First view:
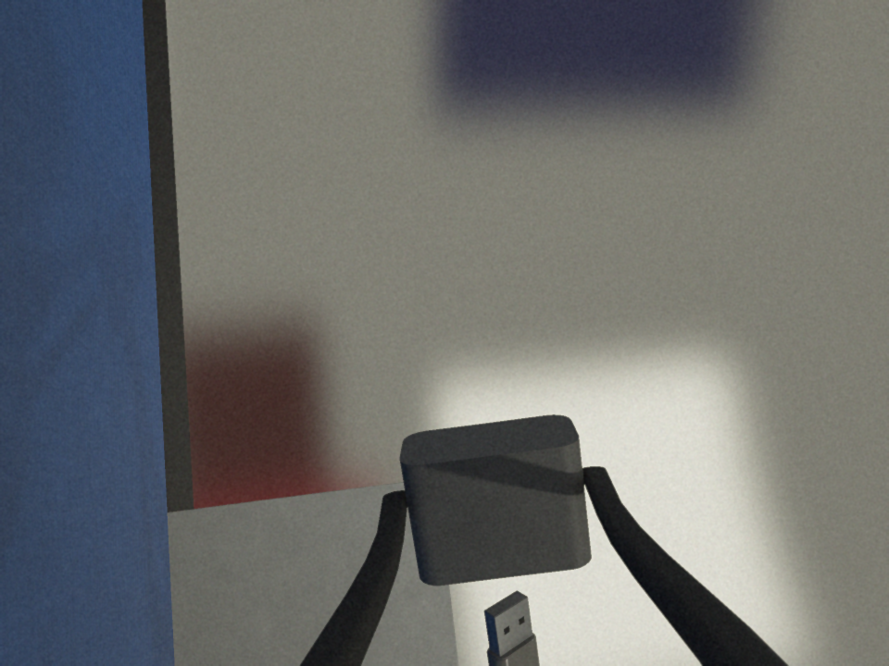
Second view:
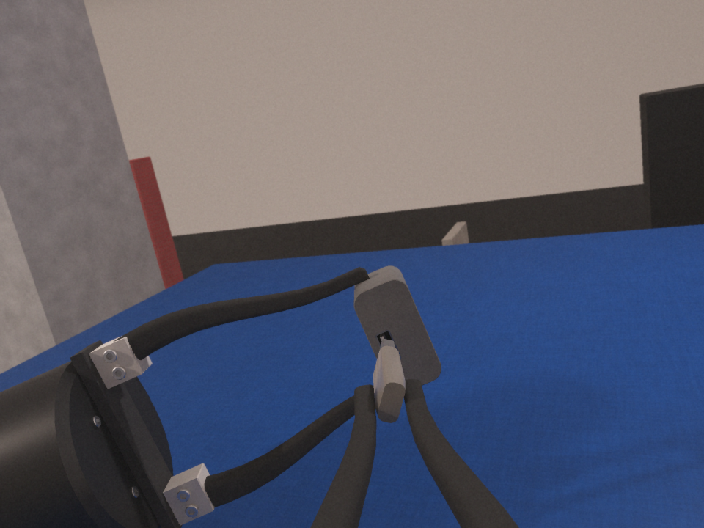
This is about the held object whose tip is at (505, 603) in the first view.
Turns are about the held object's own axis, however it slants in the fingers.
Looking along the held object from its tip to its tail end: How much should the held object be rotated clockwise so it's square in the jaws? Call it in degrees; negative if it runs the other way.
22
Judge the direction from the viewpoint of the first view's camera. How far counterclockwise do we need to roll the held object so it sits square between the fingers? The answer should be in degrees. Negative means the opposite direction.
-22
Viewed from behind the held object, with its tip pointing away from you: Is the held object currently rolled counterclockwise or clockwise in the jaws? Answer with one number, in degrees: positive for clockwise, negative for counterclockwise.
22
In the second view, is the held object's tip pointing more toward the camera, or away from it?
Away
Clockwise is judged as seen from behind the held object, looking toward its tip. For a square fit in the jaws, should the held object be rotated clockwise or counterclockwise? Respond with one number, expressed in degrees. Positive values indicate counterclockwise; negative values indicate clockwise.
22
